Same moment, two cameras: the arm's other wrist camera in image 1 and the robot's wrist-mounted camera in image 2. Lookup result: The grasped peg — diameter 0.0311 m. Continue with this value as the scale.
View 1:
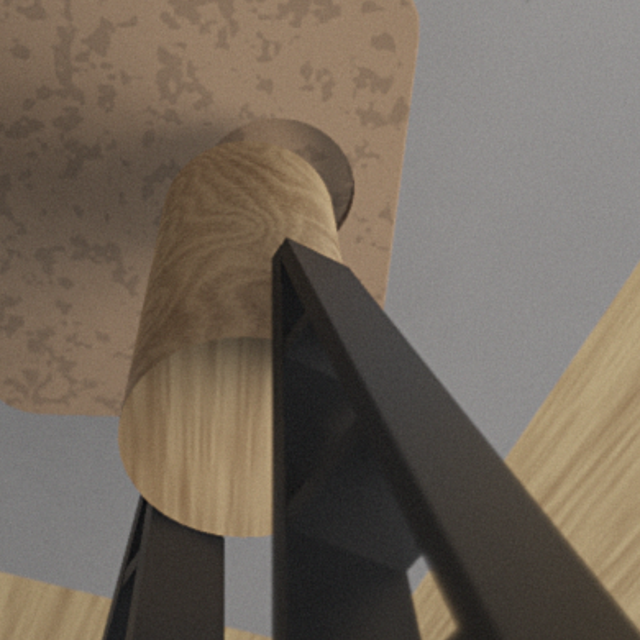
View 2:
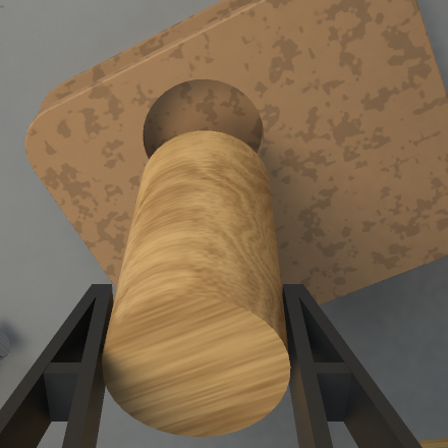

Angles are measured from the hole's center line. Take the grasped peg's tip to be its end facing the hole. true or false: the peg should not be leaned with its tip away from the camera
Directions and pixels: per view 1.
true

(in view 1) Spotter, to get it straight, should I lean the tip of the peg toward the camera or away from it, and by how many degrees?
Toward the camera, 2°

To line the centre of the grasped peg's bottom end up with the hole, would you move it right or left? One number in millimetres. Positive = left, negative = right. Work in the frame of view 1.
-6

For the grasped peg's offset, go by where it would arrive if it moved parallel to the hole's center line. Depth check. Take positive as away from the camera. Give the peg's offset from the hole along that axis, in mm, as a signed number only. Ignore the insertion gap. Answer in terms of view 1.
-3

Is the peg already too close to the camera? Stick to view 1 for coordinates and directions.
Yes
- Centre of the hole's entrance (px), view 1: x=276, y=191
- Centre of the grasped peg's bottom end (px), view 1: x=247, y=221
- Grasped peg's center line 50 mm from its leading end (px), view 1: x=245, y=383
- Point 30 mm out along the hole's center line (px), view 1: x=279, y=269
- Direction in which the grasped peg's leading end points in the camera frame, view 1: [0.01, -0.48, 0.88]
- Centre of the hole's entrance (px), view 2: x=203, y=137
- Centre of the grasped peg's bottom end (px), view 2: x=205, y=190
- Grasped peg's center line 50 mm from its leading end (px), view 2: x=198, y=323
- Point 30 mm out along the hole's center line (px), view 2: x=204, y=192
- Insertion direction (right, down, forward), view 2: [0.00, -0.52, 0.85]
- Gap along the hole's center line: 17 mm
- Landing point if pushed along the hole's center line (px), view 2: x=204, y=159
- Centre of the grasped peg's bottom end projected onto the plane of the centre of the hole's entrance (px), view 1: x=248, y=179
